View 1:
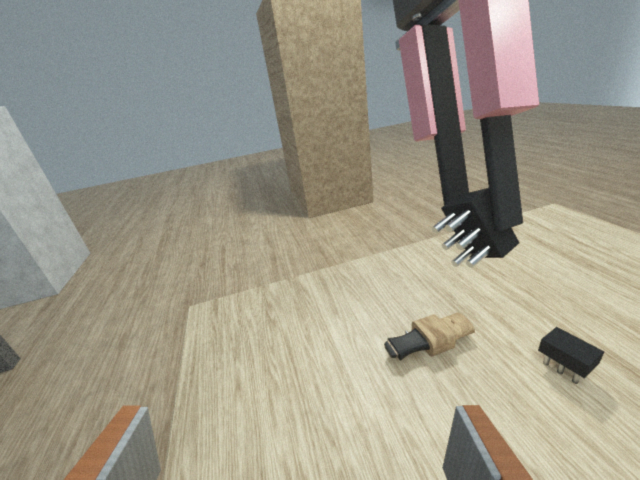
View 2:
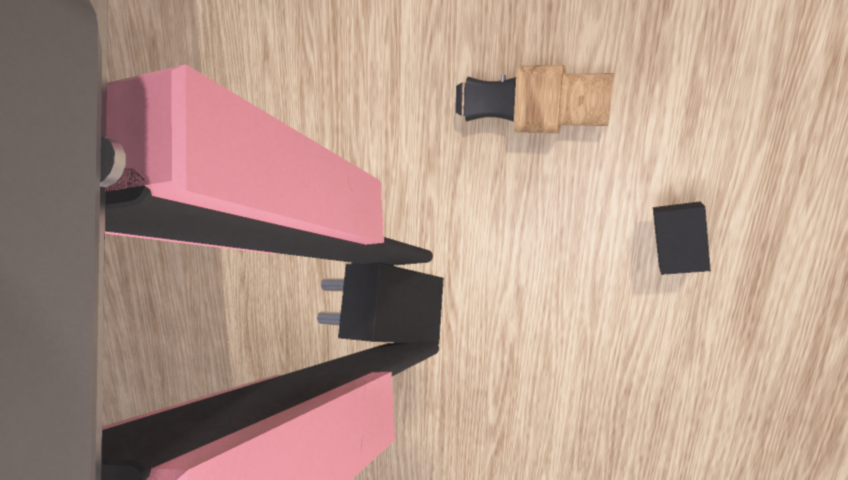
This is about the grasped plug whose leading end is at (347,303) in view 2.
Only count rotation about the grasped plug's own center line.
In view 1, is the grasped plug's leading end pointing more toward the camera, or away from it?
toward
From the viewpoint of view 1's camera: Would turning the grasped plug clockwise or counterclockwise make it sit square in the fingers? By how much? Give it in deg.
8 deg clockwise
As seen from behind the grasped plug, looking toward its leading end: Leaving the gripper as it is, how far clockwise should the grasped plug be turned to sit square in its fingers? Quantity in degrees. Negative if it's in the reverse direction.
-8
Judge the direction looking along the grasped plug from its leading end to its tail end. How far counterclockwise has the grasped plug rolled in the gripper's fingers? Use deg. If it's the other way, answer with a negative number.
8
